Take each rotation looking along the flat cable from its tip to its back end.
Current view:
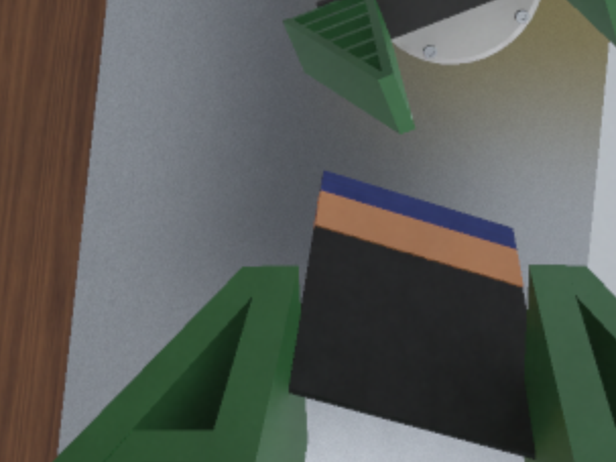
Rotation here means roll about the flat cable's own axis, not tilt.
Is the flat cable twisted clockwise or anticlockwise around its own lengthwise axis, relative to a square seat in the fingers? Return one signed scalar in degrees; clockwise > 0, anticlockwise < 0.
-19.8
